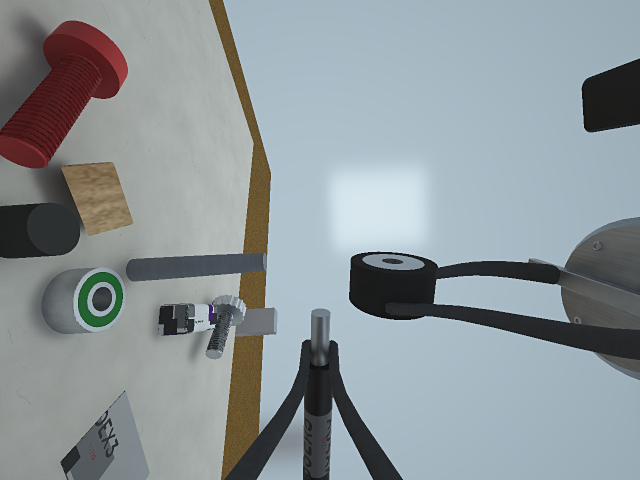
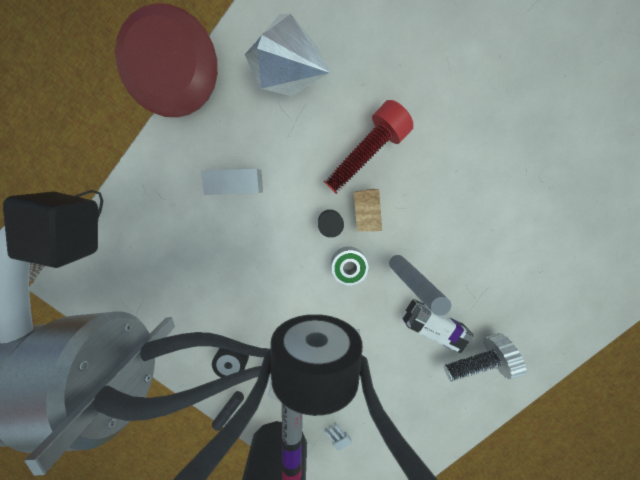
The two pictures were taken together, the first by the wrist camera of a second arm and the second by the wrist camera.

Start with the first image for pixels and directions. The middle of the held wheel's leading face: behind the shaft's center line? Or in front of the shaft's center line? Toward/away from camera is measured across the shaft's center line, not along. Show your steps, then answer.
The first image: leading end at (389, 301), shaft at (320, 312)
The second image: leading end at (315, 377), shaft at (292, 331)
Let g be the gap along the axis, d the offset away from the first image's camera, and s the offset to the right in the first image
s ≈ 31.4 mm
In the first image it looks 6.4 mm out along the axis: 0.9 g + 0.43 d - 0.06 s = 6.4
In the second image it looks 10.3 mm across the axis (right is positive): 0.97 d - 0.25 s = 10.3
Solving: g = 0.3 mm, d = 18.7 mm
=> Behind
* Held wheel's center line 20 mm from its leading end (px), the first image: (392, 262)
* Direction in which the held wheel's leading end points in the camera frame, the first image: [-0.02, 0.98, 0.20]
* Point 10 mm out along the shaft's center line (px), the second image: (293, 316)
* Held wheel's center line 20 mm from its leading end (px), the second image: (316, 340)
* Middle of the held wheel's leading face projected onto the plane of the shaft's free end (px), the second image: (315, 377)
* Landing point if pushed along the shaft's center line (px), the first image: (389, 302)

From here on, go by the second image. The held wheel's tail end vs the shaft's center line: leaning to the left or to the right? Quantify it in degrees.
0°
